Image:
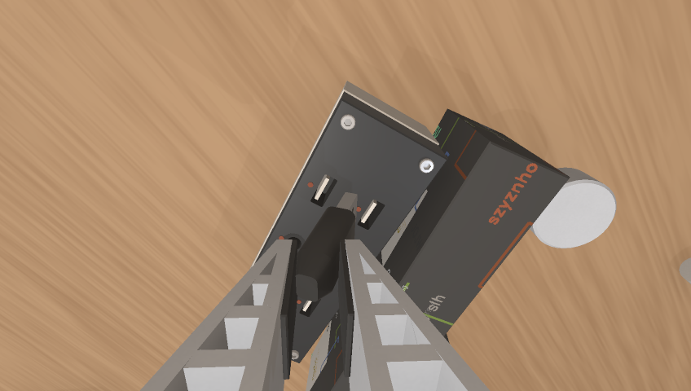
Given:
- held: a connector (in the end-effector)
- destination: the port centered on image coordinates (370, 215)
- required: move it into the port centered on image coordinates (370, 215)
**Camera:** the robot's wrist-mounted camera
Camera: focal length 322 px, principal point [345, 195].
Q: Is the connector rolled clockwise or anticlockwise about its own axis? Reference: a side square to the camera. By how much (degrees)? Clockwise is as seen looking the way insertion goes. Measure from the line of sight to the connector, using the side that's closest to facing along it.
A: 22° anticlockwise
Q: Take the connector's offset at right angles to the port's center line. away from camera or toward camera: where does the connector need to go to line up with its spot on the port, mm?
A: away from camera, 5.4 mm
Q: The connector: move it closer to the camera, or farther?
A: Farther
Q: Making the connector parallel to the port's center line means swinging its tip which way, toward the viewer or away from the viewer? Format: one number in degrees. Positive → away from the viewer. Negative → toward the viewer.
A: 6
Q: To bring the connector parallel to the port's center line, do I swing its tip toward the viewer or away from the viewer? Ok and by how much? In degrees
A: 6° away
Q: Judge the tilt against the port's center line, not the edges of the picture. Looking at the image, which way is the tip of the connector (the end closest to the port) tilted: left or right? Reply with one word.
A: right
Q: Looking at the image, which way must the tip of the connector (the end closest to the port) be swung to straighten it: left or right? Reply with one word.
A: left
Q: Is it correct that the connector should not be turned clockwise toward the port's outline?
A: No
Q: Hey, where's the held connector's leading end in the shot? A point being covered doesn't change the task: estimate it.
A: [350, 206]
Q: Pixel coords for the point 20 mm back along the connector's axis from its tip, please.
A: [332, 240]
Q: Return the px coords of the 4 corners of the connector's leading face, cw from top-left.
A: [345, 191], [357, 193], [356, 221], [344, 219]
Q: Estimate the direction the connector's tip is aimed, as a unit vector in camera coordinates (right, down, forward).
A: [0.30, -0.50, 0.81]
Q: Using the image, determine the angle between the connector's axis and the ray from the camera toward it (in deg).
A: 37
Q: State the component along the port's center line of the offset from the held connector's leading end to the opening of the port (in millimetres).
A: 3.8
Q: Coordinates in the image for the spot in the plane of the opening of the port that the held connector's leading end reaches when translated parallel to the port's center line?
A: [351, 202]
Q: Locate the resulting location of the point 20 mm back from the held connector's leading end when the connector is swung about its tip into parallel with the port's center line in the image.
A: [348, 236]
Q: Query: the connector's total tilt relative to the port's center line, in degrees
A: 16
